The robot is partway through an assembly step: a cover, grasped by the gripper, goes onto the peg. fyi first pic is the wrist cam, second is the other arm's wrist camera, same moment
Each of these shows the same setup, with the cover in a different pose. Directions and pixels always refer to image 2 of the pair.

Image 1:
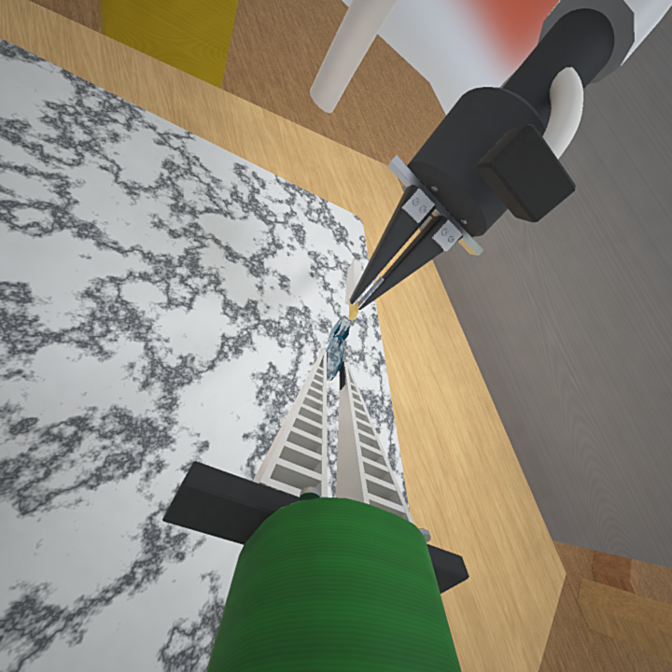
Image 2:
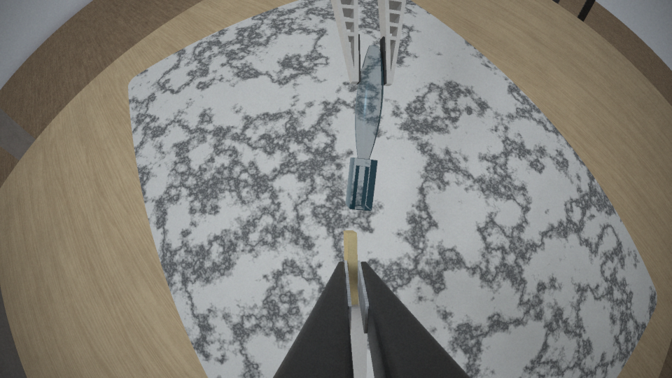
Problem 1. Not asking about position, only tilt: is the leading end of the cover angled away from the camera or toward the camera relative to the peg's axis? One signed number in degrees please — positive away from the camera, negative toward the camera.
6

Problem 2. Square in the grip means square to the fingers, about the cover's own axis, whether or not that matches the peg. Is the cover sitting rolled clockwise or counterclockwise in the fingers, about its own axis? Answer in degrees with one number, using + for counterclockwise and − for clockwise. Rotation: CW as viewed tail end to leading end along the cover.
-3

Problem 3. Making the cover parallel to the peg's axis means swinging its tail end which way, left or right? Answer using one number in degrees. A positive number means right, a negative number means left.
-8

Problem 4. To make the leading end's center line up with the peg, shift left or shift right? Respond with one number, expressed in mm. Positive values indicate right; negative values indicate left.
-4
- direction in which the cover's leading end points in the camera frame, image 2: [-0.10, 0.99, 0.12]

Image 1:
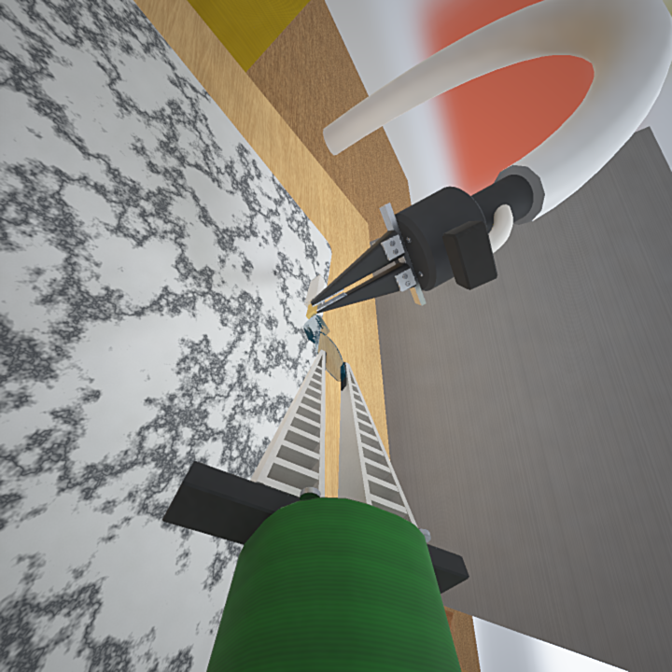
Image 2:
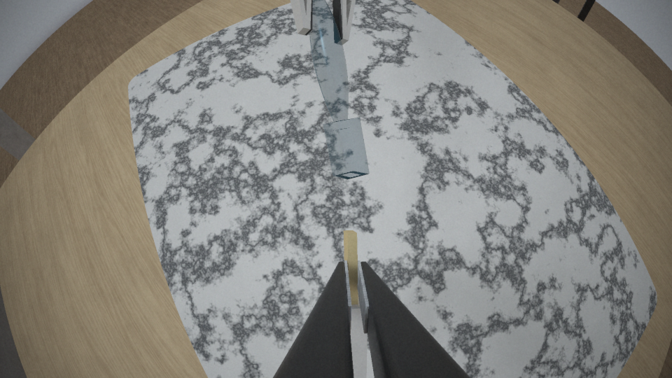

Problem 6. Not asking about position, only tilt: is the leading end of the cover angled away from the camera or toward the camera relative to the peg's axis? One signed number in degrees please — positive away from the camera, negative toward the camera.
14

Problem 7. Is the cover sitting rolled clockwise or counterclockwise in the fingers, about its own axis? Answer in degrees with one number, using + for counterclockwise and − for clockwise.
-11

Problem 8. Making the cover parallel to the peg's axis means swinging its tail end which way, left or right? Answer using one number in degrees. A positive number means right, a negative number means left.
8

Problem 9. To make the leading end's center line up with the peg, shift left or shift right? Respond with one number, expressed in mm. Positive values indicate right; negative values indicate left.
-1
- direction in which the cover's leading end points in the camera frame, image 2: [0.18, 0.96, 0.22]

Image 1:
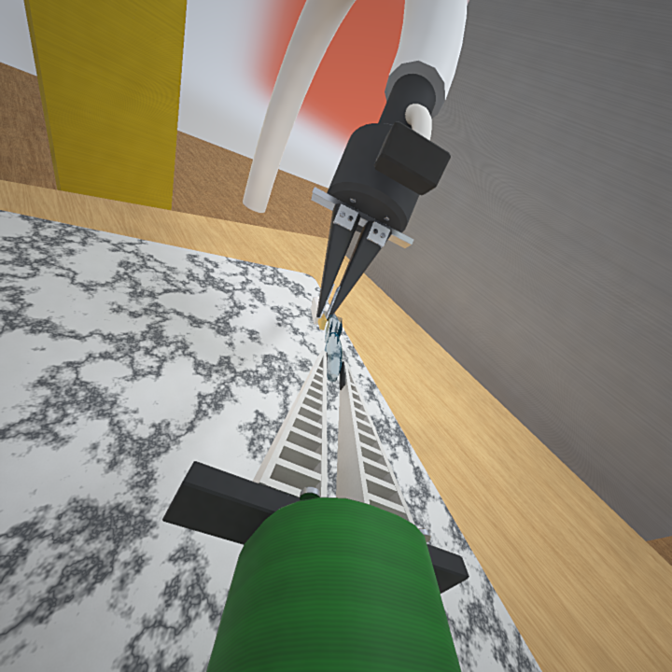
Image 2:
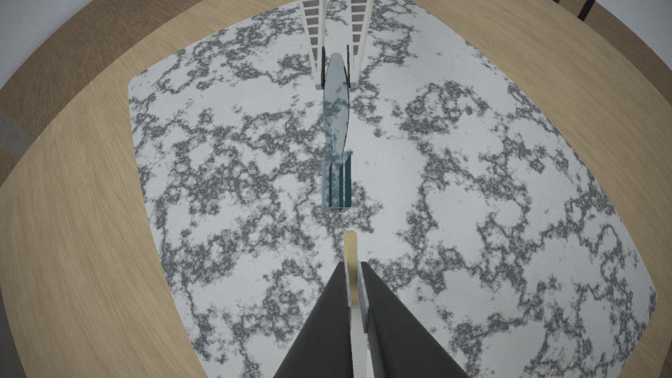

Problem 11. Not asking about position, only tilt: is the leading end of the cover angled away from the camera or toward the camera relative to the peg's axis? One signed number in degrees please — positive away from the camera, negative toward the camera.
-13

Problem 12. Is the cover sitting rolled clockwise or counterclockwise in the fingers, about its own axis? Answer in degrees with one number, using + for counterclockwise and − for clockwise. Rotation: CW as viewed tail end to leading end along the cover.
14

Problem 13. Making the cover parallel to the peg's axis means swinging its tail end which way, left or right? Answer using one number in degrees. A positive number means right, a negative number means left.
-2

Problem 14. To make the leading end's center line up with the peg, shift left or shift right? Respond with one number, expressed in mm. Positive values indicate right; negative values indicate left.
6
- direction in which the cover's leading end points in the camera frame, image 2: [-0.01, 0.98, -0.22]

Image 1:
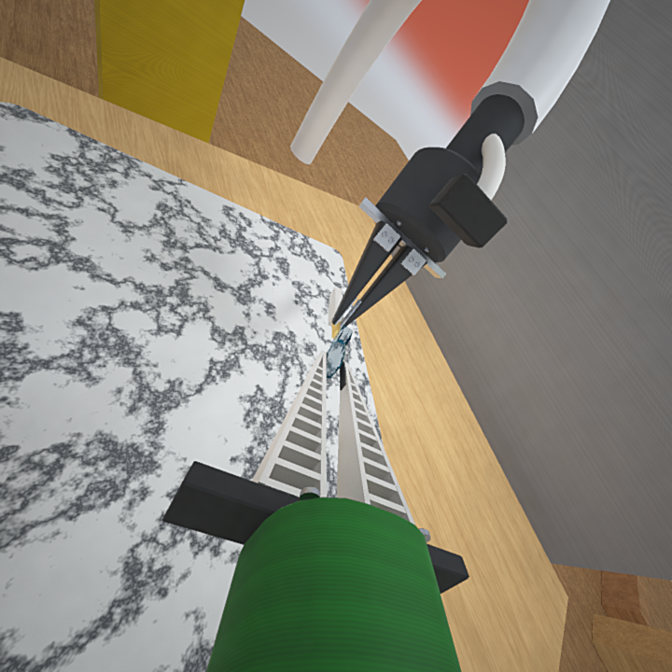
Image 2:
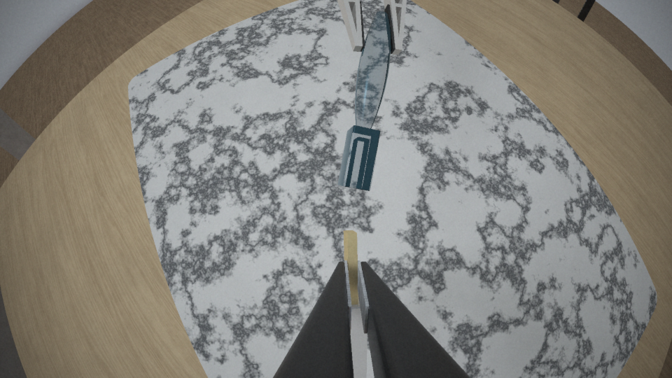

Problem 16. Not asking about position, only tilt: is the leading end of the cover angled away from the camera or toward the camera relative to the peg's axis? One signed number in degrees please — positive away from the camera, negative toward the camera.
1

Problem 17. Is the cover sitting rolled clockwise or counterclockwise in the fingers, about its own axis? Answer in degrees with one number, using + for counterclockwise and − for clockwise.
0

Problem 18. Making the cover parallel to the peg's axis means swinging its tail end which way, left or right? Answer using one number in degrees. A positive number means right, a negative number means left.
-12

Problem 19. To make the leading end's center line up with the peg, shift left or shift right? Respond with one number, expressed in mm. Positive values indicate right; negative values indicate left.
-2
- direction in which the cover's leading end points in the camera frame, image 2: [-0.18, 0.98, 0.03]
